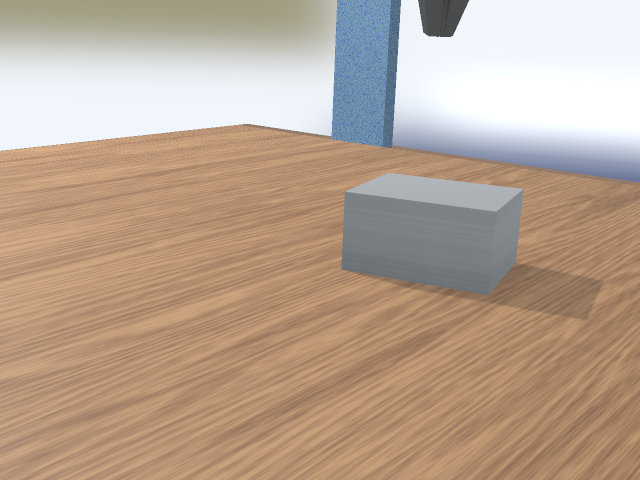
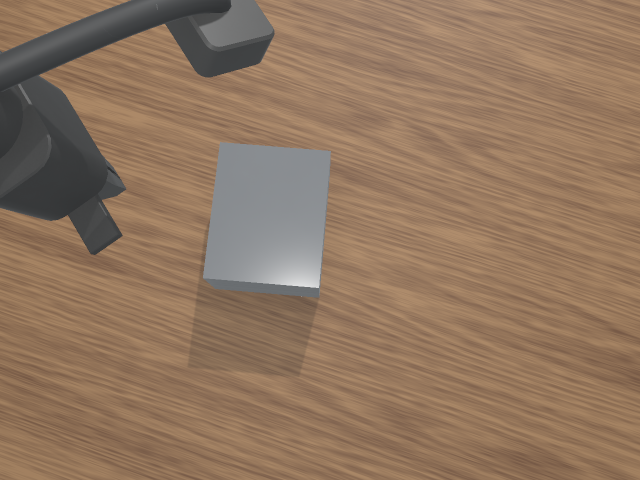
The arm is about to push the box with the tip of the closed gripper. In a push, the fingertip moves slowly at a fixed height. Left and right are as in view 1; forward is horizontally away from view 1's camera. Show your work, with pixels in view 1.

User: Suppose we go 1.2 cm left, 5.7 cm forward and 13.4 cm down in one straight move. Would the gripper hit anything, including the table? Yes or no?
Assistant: Path of the gripper's tip: (437, 35) to (399, 211)
Height above the table: 18.8 cm to 5.3 cm
After 13.5 cm, a finger hits the box at (405, 200).
Answer: Yes
